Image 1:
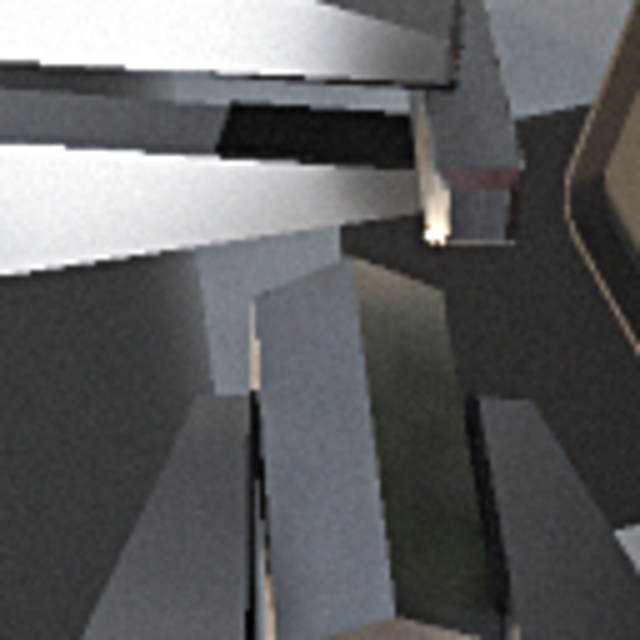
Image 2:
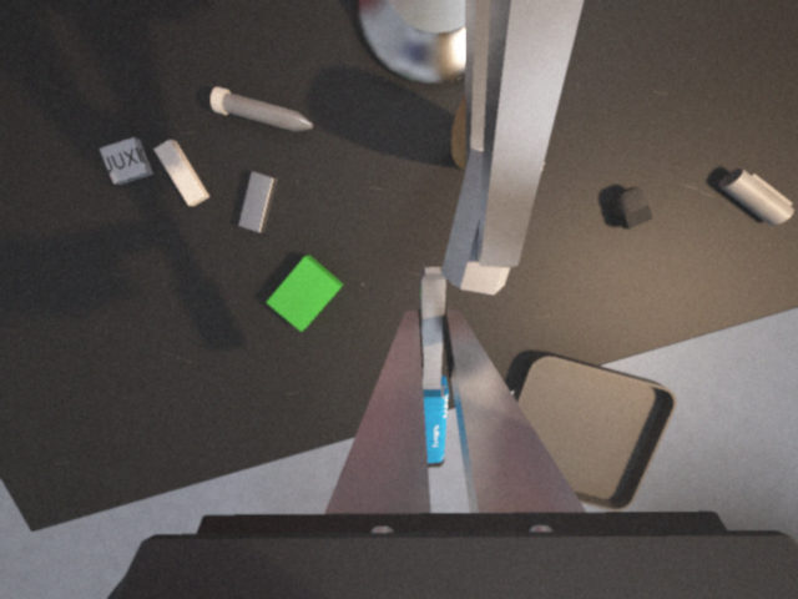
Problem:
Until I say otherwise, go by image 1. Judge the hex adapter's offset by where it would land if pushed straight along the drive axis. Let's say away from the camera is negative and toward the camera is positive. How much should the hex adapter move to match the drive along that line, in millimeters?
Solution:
+11 mm
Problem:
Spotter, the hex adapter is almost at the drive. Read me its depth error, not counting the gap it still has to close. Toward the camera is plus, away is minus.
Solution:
-11 mm
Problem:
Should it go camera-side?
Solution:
Yes.
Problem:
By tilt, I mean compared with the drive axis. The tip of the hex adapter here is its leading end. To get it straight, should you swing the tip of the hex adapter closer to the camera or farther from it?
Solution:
farther
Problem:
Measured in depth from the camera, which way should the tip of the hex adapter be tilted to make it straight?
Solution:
Away from the camera
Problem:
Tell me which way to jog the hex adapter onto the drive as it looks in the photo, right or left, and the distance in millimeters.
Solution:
Right, 15 millimeters
